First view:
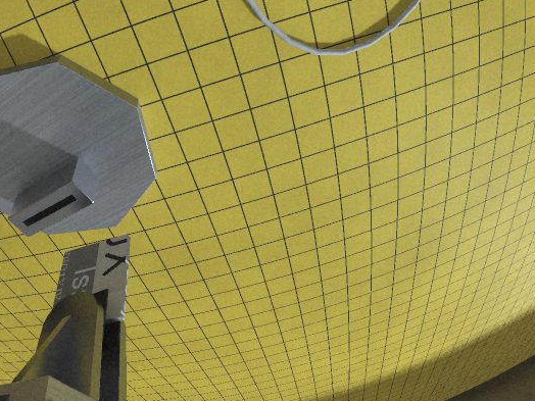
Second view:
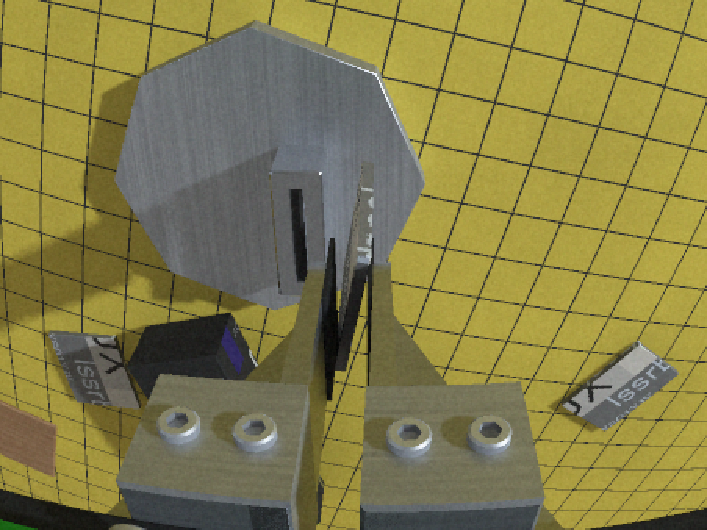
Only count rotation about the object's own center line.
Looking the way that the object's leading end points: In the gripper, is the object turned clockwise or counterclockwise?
clockwise

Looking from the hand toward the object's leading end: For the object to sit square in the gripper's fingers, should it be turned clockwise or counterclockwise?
counterclockwise

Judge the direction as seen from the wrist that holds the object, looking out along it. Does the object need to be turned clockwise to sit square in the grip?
no

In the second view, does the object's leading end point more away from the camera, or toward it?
away
